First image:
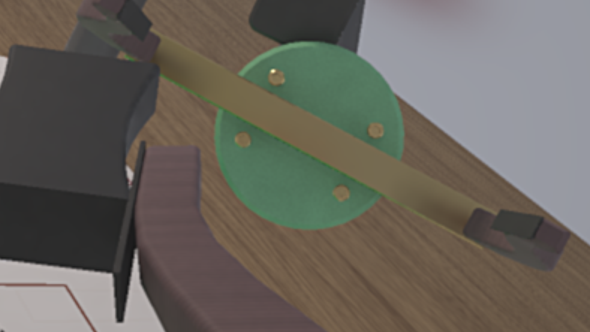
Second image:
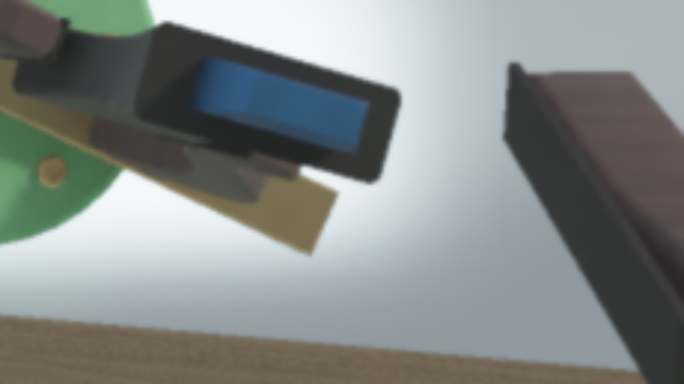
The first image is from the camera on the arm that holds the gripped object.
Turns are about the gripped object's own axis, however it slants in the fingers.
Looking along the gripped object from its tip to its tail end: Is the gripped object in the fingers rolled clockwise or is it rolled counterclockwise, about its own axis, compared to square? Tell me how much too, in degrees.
counterclockwise, 10°
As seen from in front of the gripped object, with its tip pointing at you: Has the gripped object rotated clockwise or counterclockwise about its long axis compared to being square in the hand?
counterclockwise
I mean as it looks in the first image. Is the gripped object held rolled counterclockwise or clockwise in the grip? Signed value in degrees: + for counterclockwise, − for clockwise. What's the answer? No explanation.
-10
